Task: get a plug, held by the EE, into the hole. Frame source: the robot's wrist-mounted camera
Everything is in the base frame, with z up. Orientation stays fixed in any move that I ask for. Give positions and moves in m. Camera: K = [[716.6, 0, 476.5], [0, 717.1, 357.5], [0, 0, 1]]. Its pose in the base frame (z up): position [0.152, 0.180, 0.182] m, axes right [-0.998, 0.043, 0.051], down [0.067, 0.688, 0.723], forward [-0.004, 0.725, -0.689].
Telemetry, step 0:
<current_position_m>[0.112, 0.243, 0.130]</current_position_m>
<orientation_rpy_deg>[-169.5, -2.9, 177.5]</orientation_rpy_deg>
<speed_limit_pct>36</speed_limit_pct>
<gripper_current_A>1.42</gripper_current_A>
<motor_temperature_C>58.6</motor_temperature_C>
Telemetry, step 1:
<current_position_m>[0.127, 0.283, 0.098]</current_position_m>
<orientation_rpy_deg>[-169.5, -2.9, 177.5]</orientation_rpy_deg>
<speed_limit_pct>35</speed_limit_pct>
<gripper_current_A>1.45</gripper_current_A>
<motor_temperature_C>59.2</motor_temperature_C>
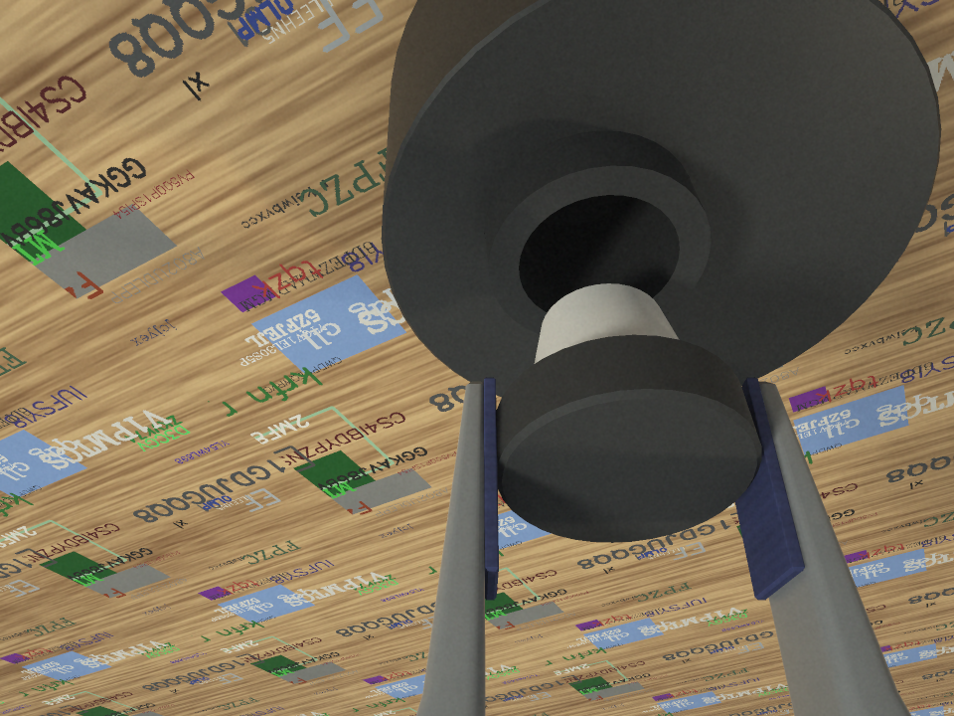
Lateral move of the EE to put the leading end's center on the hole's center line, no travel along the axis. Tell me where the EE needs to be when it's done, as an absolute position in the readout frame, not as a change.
[0.127, 0.273, 0.098]
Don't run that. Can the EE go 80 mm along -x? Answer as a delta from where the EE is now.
[-0.080, 0.000, 0.000]
